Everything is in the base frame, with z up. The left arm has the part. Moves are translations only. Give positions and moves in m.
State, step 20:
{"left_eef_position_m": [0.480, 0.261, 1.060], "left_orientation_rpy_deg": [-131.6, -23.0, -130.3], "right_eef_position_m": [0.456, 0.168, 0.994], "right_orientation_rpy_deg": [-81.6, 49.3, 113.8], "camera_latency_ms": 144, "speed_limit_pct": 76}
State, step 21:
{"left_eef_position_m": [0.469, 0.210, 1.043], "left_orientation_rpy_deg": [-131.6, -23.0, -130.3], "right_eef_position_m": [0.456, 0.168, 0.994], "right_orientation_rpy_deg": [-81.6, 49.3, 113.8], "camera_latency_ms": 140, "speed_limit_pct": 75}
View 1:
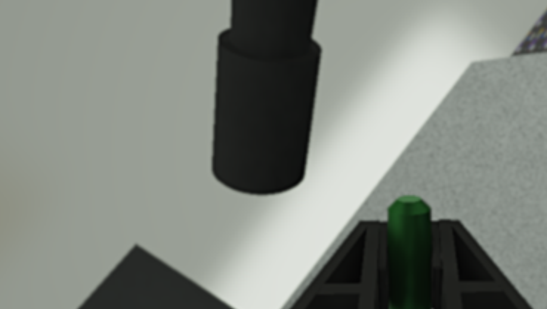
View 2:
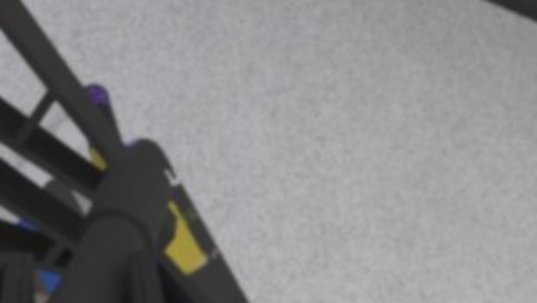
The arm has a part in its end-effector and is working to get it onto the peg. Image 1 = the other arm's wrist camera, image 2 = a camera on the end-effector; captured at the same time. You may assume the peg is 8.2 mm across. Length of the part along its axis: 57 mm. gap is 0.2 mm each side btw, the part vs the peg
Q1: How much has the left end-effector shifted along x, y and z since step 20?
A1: [-0.011, -0.051, -0.017]
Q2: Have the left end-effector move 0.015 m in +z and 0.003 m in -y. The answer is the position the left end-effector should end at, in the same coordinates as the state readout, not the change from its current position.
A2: [0.469, 0.207, 1.058]
